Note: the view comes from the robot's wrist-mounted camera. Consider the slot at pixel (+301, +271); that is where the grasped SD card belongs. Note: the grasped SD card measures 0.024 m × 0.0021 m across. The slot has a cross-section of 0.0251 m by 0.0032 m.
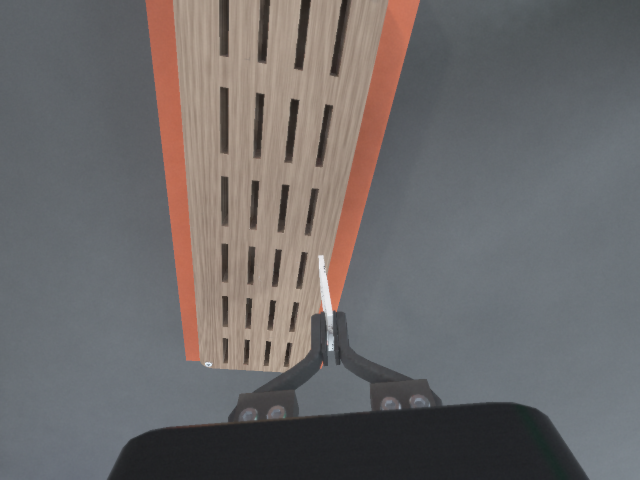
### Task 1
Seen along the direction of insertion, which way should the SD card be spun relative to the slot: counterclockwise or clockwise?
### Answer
It should be spun clockwise.
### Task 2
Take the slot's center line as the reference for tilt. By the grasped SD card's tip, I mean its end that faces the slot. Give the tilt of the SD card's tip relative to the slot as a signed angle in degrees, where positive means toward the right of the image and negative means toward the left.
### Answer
-3°
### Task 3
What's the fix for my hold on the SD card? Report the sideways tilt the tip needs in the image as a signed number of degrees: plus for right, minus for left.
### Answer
3°
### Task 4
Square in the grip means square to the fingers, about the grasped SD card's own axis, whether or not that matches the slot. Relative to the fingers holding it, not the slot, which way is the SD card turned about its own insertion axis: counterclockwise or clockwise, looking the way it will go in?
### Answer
Clockwise
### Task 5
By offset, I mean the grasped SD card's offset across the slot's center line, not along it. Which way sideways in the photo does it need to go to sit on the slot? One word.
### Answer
left
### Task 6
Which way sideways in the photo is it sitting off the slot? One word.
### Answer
right
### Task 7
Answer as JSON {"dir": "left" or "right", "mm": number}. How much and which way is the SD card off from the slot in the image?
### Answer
{"dir": "right", "mm": 9.9}
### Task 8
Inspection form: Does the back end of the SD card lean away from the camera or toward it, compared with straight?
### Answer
The back end leans 7° away from the camera.
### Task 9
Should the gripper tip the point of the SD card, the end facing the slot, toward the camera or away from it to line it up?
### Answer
Away from it
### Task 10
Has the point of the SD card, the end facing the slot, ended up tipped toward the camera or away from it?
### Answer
Toward the camera
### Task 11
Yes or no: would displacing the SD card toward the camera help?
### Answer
No
